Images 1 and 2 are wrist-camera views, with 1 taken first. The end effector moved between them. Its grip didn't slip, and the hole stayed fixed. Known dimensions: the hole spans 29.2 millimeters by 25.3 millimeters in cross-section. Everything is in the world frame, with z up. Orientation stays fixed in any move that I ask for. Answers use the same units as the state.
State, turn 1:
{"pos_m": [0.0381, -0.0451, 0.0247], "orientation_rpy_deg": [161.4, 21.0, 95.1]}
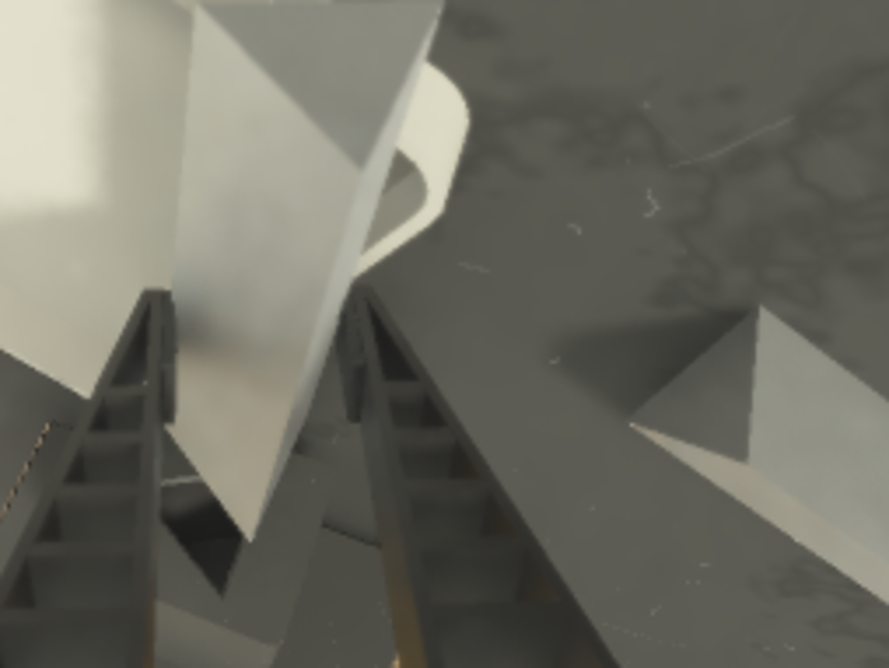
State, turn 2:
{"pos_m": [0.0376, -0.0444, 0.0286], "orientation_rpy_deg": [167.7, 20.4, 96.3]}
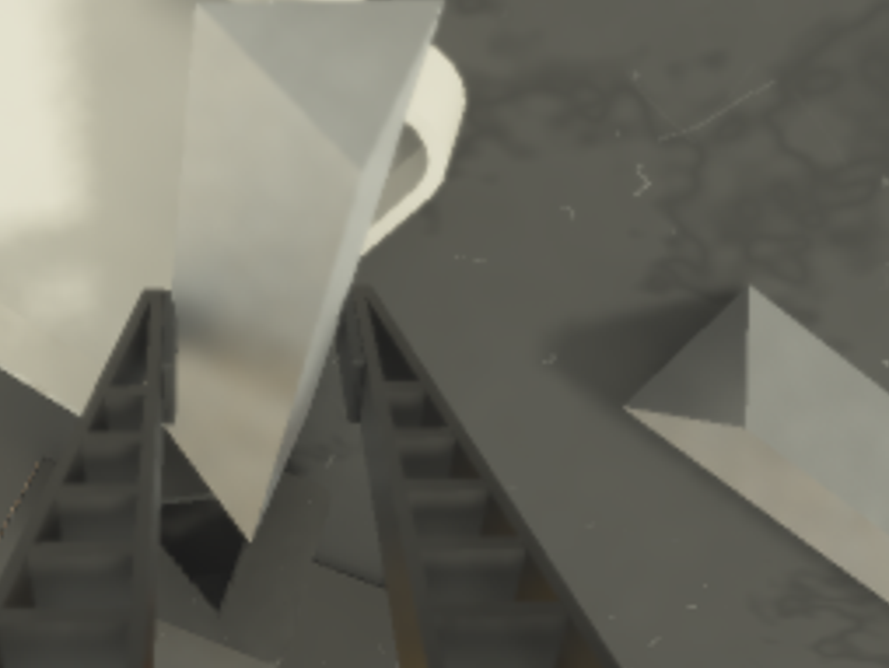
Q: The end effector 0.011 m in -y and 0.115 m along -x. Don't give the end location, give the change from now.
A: [-0.1150, -0.0110, 0.0000]
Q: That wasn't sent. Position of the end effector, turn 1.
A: [0.0381, -0.0451, 0.0247]
